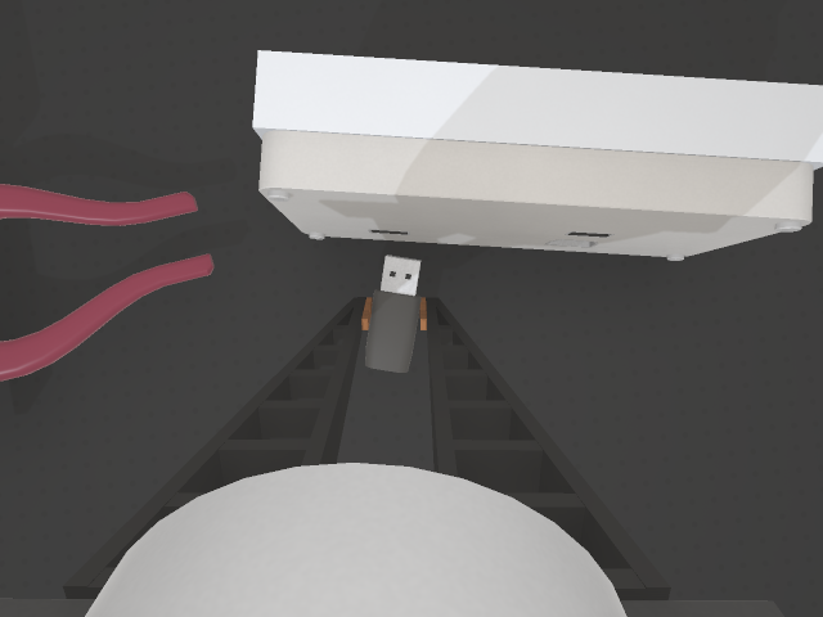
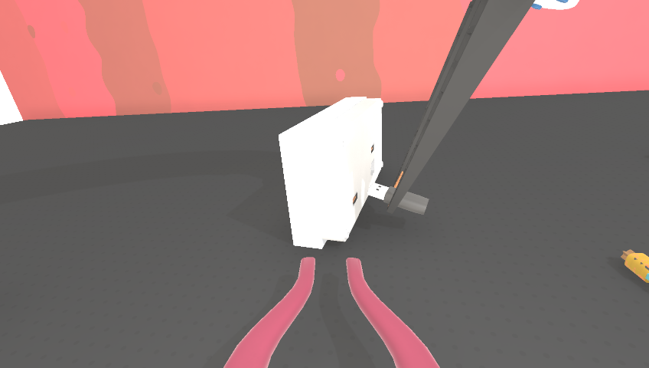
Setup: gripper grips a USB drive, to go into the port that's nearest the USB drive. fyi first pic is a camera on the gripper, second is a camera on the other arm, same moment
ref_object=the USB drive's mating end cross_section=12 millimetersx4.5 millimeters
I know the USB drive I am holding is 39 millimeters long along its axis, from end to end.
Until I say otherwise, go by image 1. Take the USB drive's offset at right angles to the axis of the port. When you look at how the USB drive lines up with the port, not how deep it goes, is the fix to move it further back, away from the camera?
Yes
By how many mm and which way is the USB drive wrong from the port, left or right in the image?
5 mm right
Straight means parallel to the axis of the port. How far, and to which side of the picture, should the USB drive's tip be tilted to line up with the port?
5° to the left
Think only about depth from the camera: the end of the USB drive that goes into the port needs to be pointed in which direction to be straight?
Away from the camera
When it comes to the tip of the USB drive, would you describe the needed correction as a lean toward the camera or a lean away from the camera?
Away
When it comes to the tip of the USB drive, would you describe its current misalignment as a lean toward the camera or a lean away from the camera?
Toward
